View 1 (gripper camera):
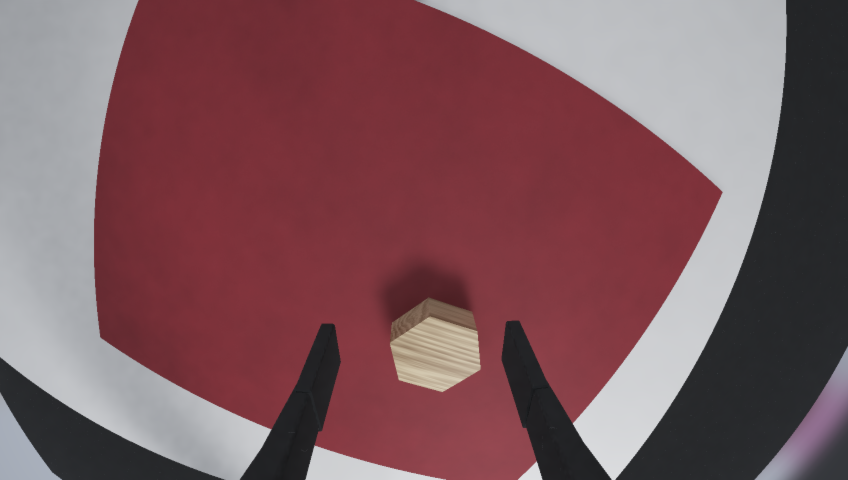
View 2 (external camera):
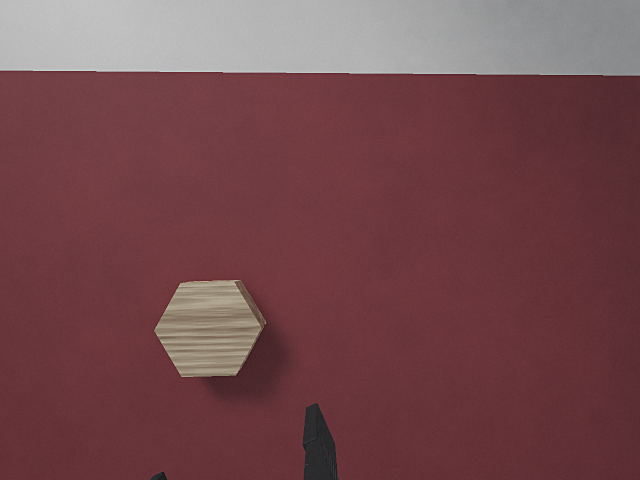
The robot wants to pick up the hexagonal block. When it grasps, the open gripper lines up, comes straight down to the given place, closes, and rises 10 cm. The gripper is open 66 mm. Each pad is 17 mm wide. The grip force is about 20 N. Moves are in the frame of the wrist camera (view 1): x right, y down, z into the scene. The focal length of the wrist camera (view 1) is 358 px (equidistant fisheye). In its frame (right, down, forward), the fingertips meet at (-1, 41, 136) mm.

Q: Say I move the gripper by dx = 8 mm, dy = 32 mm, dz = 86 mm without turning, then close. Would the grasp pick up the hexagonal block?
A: Yes
